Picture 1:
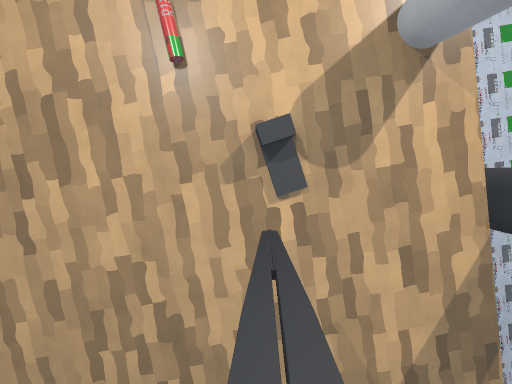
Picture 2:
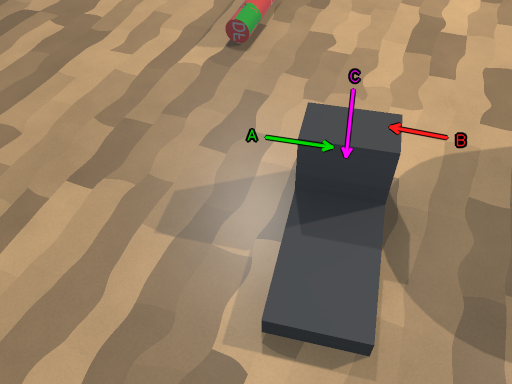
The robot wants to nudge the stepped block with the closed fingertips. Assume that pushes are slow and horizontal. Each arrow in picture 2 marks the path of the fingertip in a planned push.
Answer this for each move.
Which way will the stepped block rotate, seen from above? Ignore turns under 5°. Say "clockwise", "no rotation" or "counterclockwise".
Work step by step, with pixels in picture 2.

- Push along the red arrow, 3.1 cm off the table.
Center of mass: (338, 199)
Path: (446, 137) to (390, 127)
Looking along the push, its line passes 2.9 cm right of the center of mass.
Pushing on the right turns it counterclockwise.
Answer: counterclockwise
